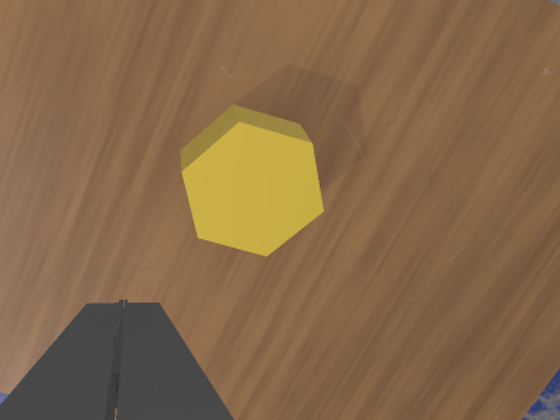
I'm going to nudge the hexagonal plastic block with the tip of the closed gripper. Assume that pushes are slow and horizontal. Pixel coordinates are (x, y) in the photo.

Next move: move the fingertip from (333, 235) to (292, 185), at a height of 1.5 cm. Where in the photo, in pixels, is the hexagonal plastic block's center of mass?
(249, 179)

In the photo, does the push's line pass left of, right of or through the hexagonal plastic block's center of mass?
Right of it

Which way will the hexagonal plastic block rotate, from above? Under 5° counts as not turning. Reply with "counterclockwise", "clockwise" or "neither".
counterclockwise
